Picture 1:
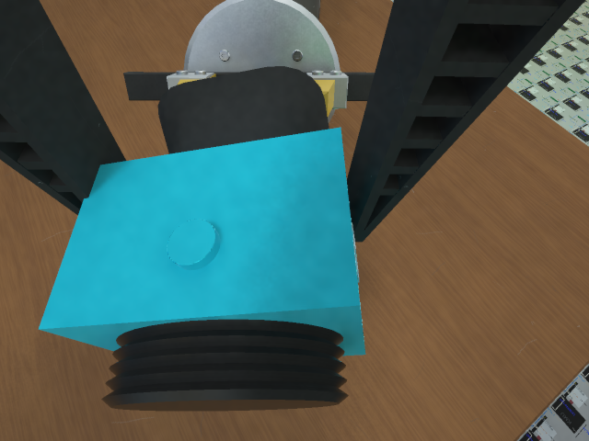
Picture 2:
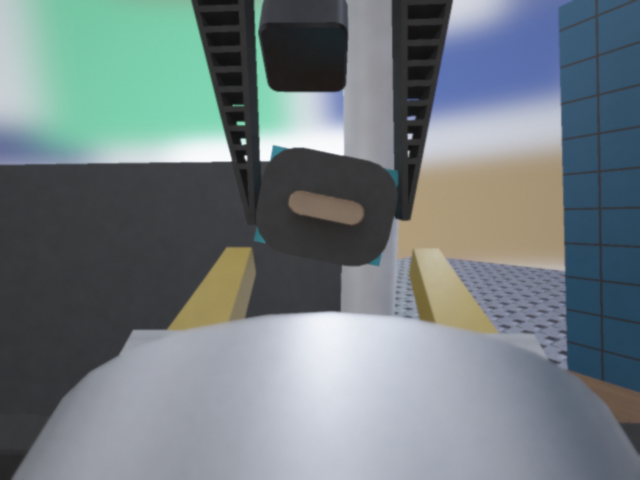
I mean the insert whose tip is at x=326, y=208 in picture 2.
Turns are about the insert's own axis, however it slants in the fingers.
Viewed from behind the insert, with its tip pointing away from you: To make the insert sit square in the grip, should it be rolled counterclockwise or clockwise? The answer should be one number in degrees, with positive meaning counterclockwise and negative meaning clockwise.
-13
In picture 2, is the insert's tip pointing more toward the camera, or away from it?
Toward
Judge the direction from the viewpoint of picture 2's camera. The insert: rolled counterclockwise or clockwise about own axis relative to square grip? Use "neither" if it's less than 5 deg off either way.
Clockwise
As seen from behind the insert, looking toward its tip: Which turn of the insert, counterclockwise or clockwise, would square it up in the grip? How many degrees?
Clockwise, 13 deg
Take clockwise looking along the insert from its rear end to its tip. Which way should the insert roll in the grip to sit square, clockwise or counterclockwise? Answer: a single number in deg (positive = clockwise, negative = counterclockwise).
13
